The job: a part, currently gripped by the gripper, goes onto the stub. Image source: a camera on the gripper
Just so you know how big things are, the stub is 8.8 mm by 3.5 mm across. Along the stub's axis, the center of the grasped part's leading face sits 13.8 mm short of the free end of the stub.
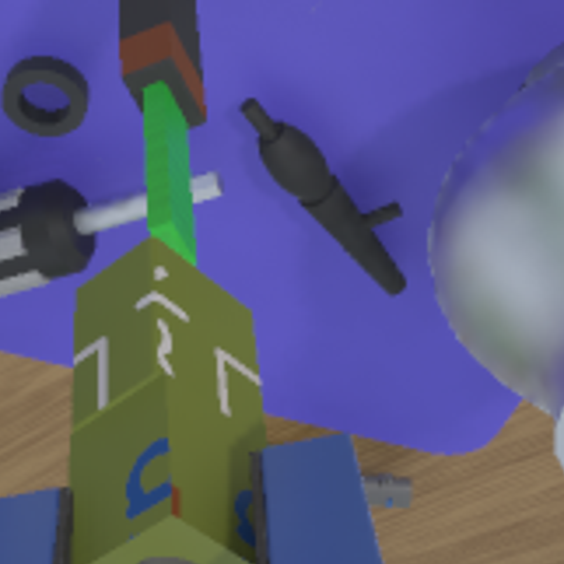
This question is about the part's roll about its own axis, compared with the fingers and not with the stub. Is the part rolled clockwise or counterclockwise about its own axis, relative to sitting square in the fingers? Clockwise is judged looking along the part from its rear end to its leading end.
counterclockwise

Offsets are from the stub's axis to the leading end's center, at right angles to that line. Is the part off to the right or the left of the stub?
It's off to the left.

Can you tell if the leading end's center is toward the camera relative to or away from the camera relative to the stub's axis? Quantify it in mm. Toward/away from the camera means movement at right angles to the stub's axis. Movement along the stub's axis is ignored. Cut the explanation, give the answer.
toward, 3.9 mm

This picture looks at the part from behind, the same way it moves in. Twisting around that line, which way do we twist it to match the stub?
Clockwise.

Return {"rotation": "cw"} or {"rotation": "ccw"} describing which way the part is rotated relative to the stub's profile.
{"rotation": "ccw"}

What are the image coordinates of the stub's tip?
(173, 251)

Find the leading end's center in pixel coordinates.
(164, 301)

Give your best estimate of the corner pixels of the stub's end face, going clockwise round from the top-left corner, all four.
(155, 235), (168, 231), (189, 266), (177, 270)

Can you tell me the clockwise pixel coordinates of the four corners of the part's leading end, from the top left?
(71, 291), (152, 232), (255, 312), (175, 365)

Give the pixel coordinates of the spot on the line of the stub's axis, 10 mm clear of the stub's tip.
(175, 302)

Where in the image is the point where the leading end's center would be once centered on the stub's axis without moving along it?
(177, 322)

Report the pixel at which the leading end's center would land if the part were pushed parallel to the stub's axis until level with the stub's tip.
(161, 230)
